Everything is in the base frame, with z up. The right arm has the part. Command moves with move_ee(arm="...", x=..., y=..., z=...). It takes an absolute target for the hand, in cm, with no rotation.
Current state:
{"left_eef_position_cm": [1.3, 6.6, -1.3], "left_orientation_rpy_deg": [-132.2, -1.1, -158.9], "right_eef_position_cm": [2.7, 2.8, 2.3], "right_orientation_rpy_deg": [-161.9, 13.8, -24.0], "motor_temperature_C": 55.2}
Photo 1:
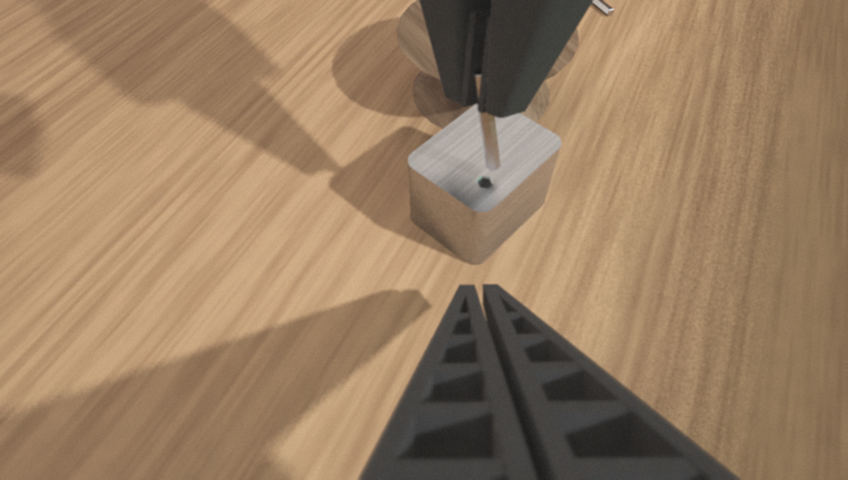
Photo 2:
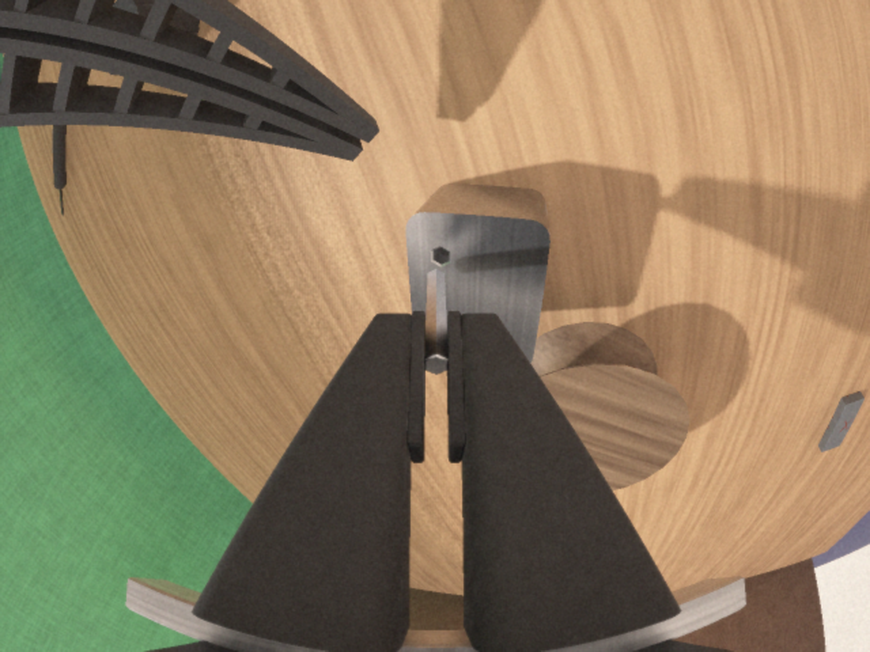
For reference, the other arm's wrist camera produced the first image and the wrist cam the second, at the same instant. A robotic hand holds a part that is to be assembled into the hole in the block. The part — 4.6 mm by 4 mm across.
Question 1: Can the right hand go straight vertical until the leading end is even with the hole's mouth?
move_ee(arm="right", x=2.7, y=2.8, z=1.8)
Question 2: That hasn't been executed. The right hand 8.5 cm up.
move_ee(arm="right", x=2.7, y=2.8, z=10.8)
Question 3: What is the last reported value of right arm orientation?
[-161.9, 13.8, -24.0]
